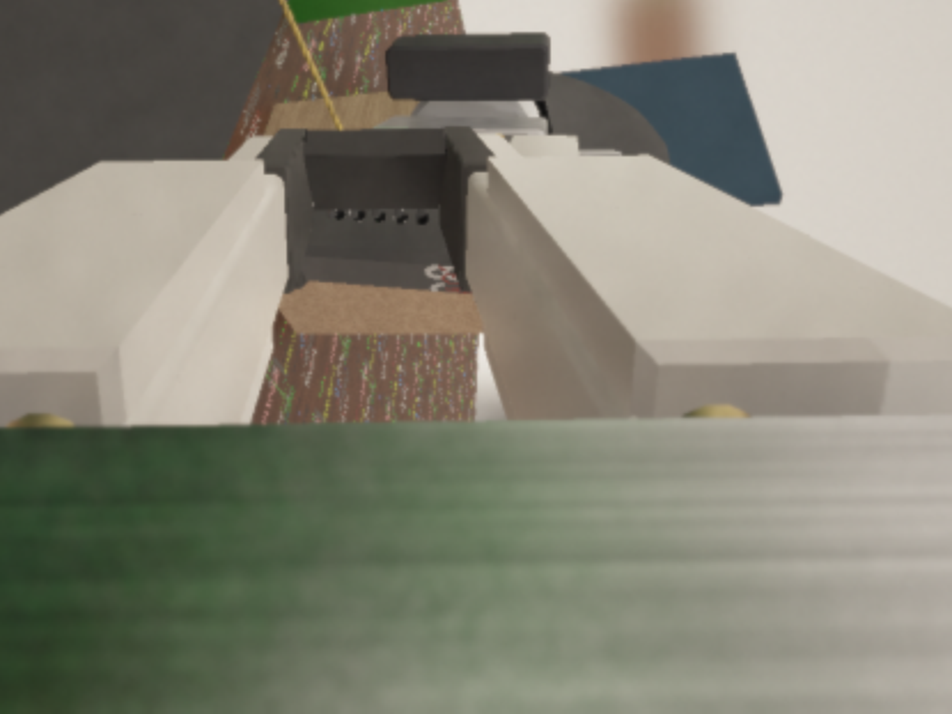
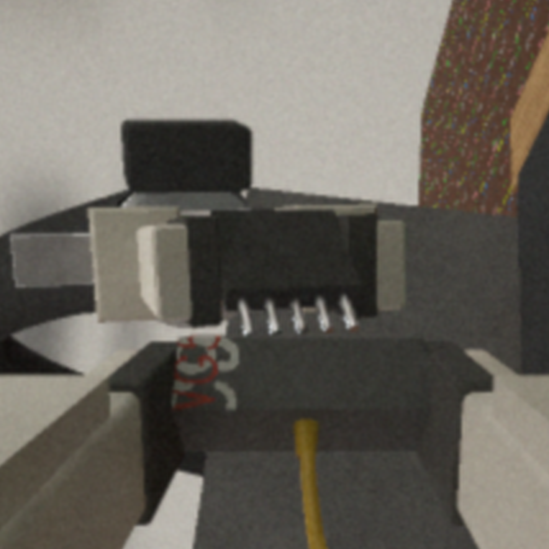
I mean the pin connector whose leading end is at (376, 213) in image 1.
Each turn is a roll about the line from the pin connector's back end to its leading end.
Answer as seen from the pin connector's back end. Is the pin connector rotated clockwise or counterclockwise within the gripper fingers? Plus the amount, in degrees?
0°

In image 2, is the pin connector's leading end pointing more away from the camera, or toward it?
toward
